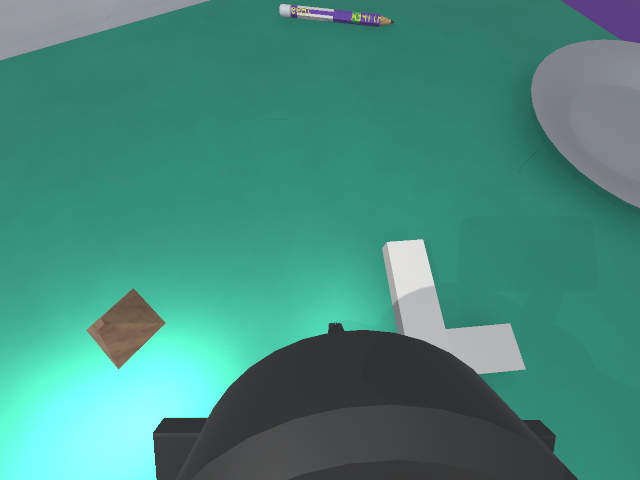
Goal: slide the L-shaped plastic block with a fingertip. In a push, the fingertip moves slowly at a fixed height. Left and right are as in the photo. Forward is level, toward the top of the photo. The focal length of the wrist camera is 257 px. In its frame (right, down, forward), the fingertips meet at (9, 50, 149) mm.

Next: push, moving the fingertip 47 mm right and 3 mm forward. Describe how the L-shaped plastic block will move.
It slides along with almost no turn.

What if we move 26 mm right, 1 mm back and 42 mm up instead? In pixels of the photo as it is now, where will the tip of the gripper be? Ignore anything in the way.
(402, 322)
